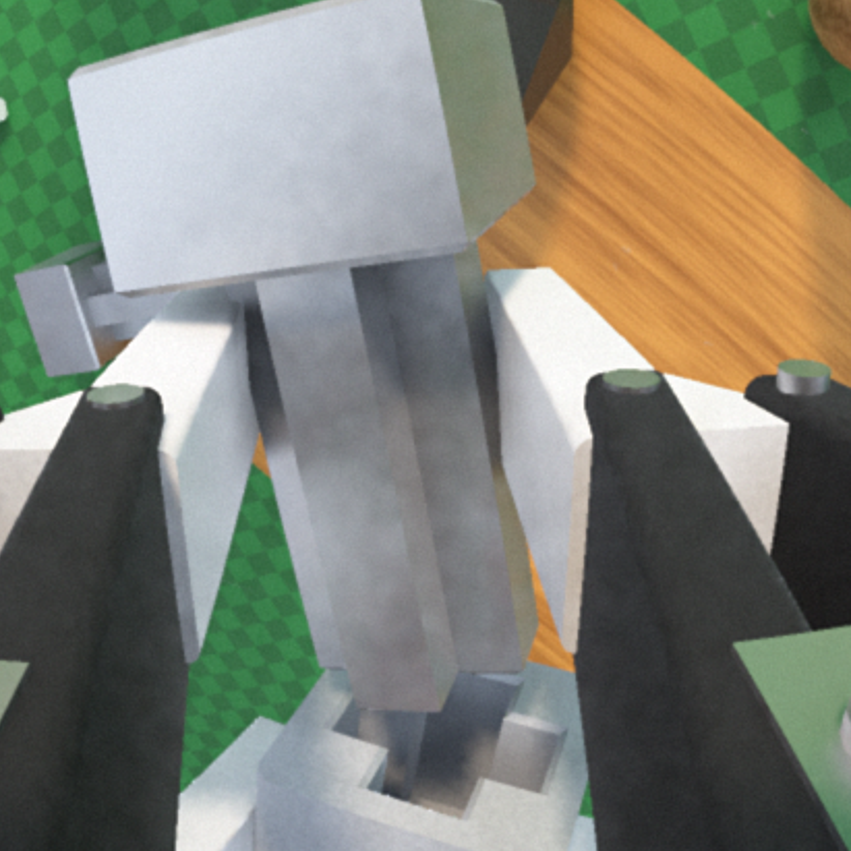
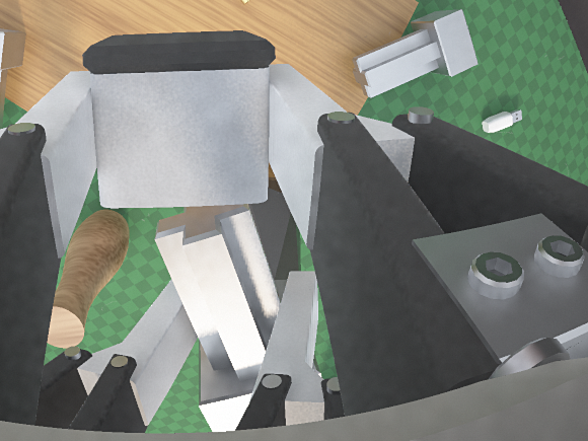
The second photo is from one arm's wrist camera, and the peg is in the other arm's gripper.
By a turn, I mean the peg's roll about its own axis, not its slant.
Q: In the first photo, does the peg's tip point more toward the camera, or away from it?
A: Away
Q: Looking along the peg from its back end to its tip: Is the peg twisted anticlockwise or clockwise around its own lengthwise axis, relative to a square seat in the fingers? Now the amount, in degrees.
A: Clockwise, 19.6°
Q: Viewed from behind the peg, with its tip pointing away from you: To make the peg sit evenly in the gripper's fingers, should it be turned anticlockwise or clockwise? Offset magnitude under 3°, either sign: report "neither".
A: Anticlockwise
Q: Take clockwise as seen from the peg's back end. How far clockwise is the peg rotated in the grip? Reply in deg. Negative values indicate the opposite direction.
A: 19.6
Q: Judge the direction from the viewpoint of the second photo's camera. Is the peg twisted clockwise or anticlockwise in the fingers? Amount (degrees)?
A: Anticlockwise, 19.6°
